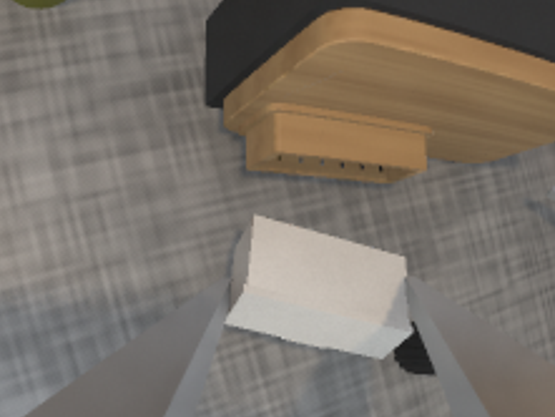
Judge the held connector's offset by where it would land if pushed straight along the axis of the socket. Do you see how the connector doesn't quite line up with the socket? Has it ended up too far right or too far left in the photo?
It's ended up too far left.
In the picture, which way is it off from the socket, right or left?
left
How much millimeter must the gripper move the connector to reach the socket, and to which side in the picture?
5 mm to the right
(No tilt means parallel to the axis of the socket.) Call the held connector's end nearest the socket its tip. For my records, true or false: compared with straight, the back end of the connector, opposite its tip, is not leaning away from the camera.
True
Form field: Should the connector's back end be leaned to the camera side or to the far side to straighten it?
The back end should be leaned 28.7° to the far side.
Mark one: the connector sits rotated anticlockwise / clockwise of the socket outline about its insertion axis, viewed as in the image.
anticlockwise
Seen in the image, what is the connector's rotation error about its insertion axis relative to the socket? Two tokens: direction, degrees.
anticlockwise 5.0
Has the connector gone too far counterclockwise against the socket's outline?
Yes
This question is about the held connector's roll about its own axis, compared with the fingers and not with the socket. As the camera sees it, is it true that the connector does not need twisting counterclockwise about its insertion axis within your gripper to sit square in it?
No
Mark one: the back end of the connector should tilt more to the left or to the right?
right
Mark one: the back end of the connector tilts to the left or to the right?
left
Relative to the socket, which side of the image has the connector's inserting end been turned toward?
Right
